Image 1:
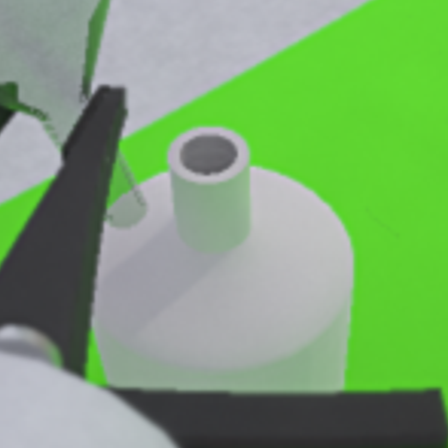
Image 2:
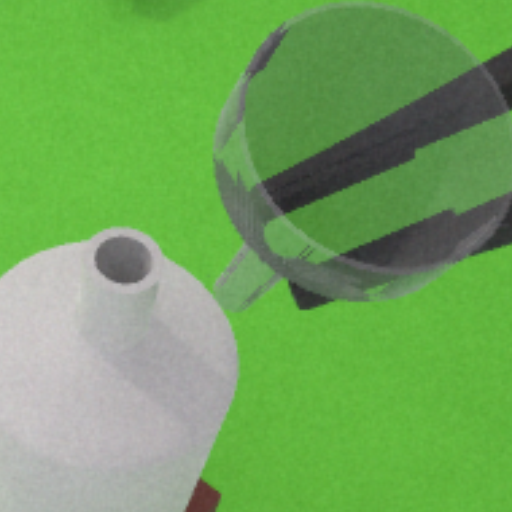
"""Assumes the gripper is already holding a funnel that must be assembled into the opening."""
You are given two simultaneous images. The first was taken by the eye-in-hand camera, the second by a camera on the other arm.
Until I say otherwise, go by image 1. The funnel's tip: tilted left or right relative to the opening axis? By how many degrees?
Right, 15°
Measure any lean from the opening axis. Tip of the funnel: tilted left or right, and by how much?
Right by 15°
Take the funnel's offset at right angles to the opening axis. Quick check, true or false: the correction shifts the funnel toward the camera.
False
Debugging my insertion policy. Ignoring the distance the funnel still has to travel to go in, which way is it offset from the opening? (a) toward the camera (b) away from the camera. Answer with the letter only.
a
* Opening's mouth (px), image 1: [208, 154]
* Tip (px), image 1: [126, 212]
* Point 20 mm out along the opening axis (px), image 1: [202, 66]
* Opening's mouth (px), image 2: [123, 259]
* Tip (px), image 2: [234, 292]
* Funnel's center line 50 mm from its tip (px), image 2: [355, 161]
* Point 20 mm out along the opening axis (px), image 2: [139, 184]
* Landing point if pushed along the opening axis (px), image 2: [231, 298]
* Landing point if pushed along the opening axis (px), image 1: [128, 219]
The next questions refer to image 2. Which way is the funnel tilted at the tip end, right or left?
Left
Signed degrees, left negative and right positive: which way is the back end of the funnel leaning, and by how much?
+9°
